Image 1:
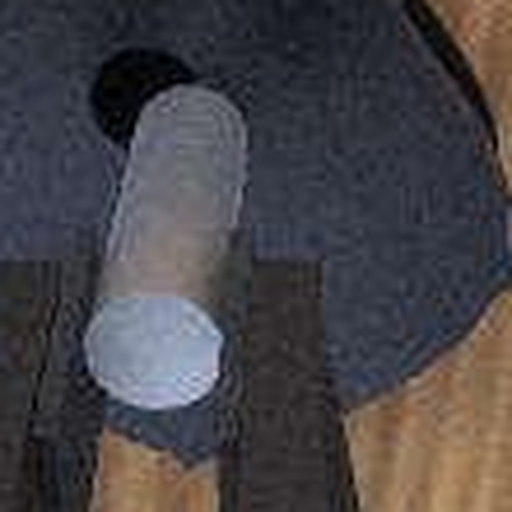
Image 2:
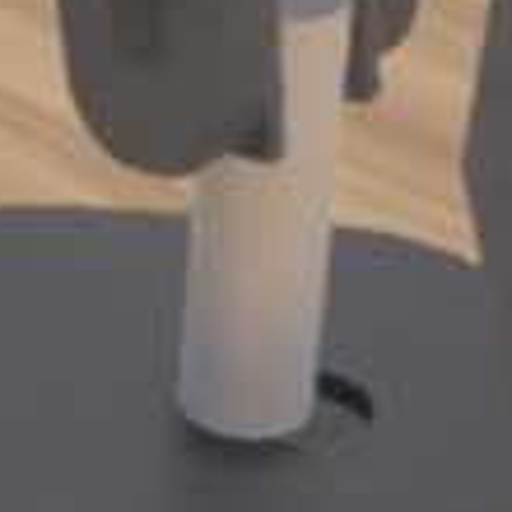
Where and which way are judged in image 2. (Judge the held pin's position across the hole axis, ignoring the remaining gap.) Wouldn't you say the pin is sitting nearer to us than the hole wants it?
Yes
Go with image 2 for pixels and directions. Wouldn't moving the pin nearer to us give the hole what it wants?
No
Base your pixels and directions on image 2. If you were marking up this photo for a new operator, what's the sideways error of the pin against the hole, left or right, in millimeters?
Left, 4.2 mm
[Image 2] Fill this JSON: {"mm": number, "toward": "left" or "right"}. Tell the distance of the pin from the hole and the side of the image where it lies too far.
{"mm": 4.2, "toward": "left"}
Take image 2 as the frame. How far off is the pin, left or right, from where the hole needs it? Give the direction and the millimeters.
4.2 mm left
